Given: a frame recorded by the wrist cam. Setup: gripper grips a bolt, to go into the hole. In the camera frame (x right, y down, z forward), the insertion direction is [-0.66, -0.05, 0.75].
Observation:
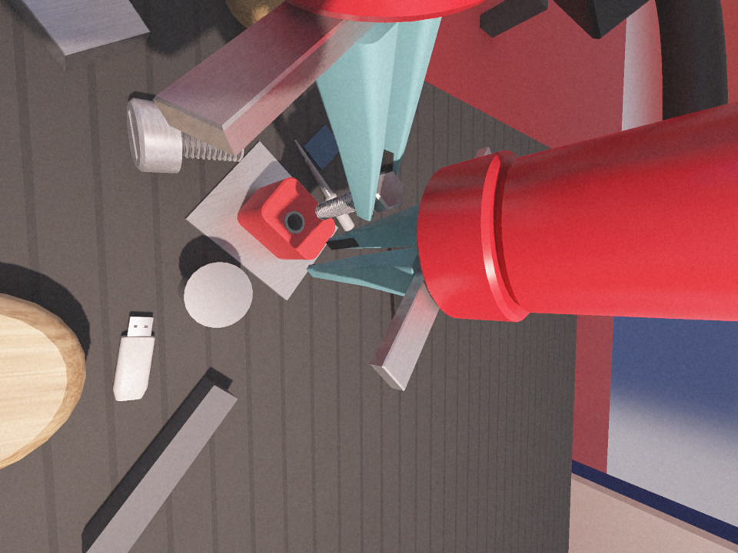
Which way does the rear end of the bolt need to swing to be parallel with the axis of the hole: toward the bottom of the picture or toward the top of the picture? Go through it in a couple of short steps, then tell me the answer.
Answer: Tip at (322, 211)
50 mm back along its center line: (377, 193)
If it were straight, that would be at (384, 200)
The difference has a component of 8.0 px toward the top of the picture
At about 2.27 px/mm, that's 8.0 / 2.27 = 3.5 mm
Its rear end leans asin(3.5 / 50) = 4° that way, so its tip points toward the bottom of the picture
=> down
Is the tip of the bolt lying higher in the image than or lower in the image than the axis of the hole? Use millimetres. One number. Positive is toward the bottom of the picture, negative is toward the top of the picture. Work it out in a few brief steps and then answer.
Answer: Tip at (322, 211), hole at (295, 222)
Gap along the axis ≈ 38.9 mm
Pushed straight in, it lands at (289, 217)
Its miss has a component of 5.6 px toward the top of the picture
Scale that way ≈ 1.55 px/mm
Offset = 5.6 / 1.55 = 3.6 mm
=> -3.6
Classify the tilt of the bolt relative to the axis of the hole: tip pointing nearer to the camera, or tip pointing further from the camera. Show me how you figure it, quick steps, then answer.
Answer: If it were straight, the bolt would be seen about 34° from end-on
It's seen about 31° from end-on
Its rear end leans 34 - 31 = 3° nearer to the camera, so its tip points further from the camera
=> further
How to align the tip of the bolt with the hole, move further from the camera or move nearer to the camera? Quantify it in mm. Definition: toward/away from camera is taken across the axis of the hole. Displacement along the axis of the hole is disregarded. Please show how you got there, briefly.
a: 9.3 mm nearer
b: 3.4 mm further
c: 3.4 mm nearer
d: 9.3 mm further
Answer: Tip at (322, 211), hole at (295, 222)
Gap along the axis ≈ 38.9 mm
Pushed straight in, it lands at (289, 217)
Its miss has a component of 4.6 px nearer to the camera
Scale that way ≈ 1.35 px/mm
Offset = 4.6 / 1.35 = 3.4 mm
=> b
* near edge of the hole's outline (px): (287, 223)
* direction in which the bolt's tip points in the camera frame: [-0.60, 0.01, 0.80]
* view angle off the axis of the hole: 30 degrees
